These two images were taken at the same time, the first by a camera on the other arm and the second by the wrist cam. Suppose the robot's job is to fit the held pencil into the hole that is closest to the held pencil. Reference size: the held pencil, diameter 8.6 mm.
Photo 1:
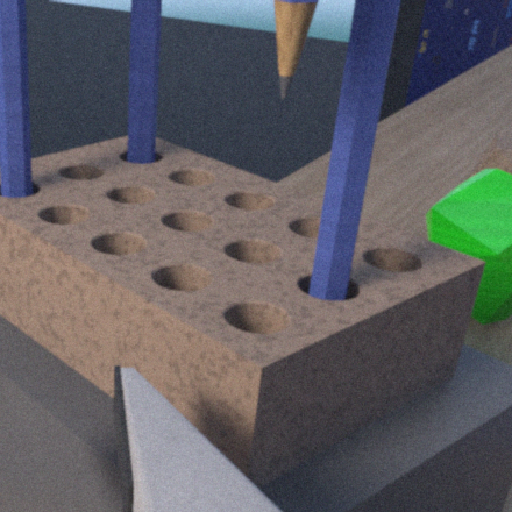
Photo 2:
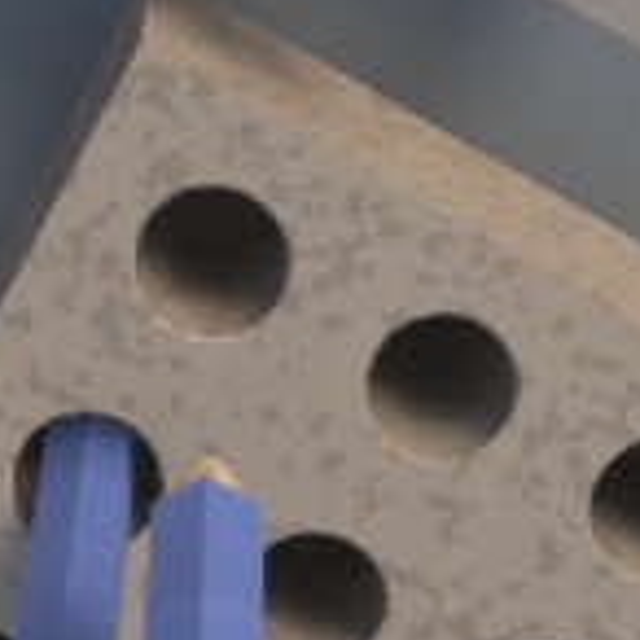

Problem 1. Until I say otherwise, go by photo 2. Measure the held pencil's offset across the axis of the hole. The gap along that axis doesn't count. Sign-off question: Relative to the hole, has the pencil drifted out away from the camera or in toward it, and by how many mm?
Out away from the camera, 1 mm

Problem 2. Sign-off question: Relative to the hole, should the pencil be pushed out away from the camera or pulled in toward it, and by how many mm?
In toward the camera, 1 mm
